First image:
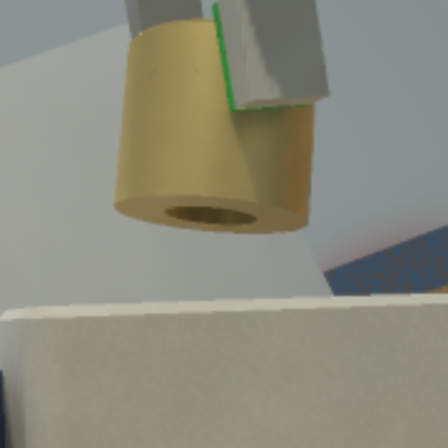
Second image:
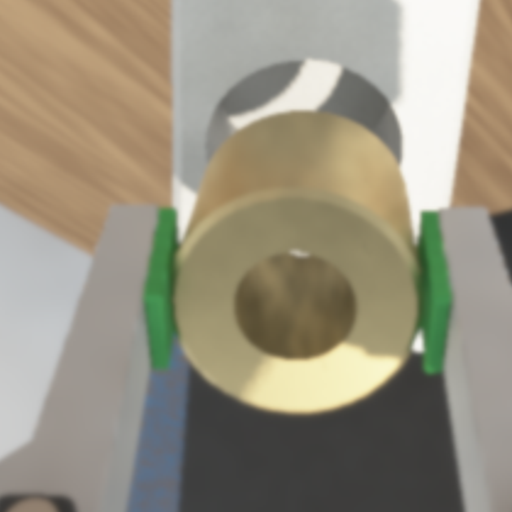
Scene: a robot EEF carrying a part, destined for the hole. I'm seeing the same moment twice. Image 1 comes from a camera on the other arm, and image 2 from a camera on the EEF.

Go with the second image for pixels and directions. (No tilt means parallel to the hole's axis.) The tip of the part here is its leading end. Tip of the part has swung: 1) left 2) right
2
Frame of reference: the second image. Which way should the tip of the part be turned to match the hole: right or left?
Left
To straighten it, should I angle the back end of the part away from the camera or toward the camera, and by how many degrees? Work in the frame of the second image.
Away from the camera, 8 degrees
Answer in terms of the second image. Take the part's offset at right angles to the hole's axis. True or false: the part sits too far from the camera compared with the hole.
True
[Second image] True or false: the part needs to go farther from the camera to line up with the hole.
False
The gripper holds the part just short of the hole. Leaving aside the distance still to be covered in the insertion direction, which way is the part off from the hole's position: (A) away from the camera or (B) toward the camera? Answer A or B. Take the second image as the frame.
A
